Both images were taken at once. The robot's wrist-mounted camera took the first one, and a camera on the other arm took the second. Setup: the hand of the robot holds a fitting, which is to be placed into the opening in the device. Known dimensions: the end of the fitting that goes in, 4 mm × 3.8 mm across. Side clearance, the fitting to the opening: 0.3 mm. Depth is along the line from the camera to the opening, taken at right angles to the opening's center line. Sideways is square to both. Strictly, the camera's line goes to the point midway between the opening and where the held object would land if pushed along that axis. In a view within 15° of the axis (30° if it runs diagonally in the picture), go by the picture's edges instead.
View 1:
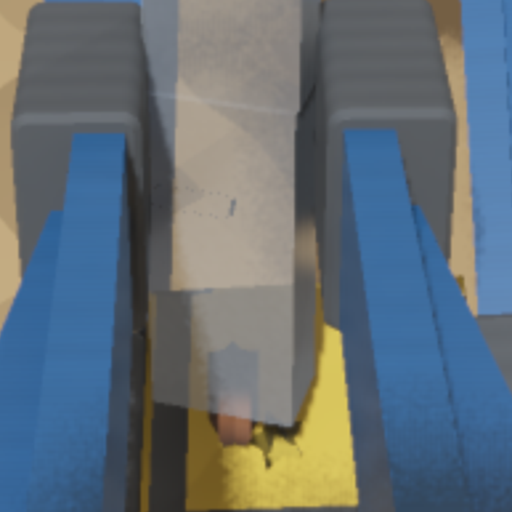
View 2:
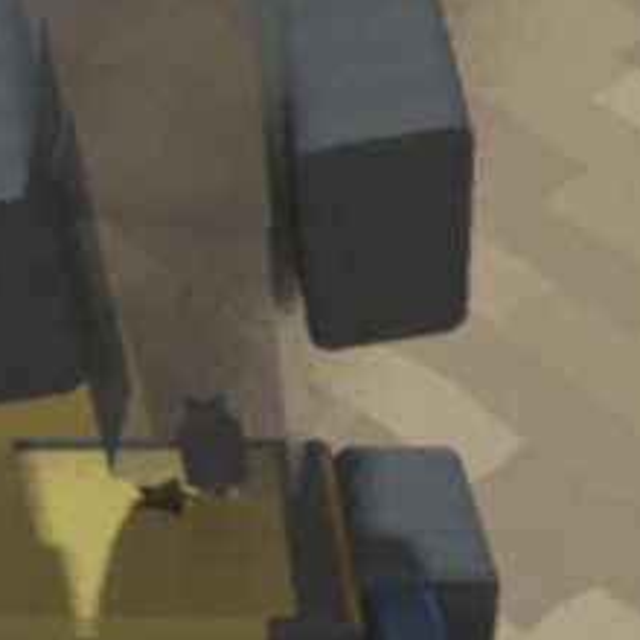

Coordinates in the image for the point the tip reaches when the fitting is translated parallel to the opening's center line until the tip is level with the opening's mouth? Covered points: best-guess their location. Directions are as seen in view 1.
[236, 442]
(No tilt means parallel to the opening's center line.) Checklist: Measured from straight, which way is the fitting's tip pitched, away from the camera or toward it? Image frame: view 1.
The tip is pitched 25° toward the camera.
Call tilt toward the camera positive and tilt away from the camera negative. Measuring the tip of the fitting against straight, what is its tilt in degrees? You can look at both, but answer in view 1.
+25°
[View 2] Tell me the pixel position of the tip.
[218, 481]
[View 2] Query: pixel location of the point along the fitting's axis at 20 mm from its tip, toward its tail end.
[188, 306]
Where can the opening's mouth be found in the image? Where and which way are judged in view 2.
[165, 496]
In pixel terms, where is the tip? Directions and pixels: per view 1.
[234, 437]
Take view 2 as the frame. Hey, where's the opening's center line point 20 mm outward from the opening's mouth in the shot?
[170, 203]
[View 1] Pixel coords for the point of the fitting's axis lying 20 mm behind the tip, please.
[232, 226]
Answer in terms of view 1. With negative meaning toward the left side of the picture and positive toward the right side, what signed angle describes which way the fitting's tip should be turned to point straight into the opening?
+18°
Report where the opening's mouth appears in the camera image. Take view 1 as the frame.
[276, 440]
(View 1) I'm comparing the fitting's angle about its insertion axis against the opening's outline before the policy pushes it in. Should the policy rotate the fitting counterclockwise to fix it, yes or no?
Yes.
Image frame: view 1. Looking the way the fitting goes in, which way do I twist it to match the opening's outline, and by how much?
Counterclockwise, 13°
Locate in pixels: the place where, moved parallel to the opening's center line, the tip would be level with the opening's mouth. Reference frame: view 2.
[217, 495]
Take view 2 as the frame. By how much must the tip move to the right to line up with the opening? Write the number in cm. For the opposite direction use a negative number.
-0.32
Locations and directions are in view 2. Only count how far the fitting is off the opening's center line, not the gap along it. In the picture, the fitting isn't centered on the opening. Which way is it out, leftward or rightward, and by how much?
Rightward, 3.2 mm
